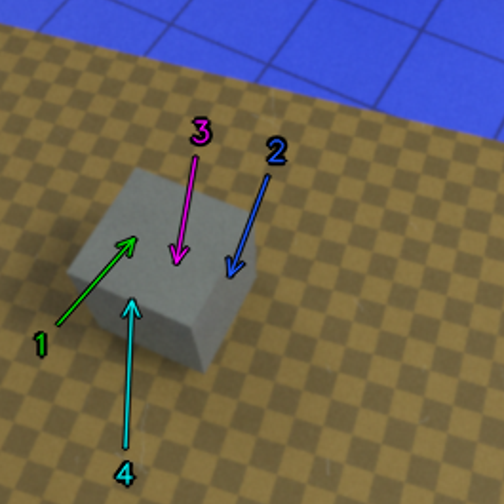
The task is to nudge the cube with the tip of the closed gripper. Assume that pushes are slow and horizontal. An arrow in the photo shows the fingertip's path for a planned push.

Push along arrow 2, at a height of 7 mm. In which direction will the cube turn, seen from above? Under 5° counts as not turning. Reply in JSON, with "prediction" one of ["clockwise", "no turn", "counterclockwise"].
{"prediction": "clockwise"}
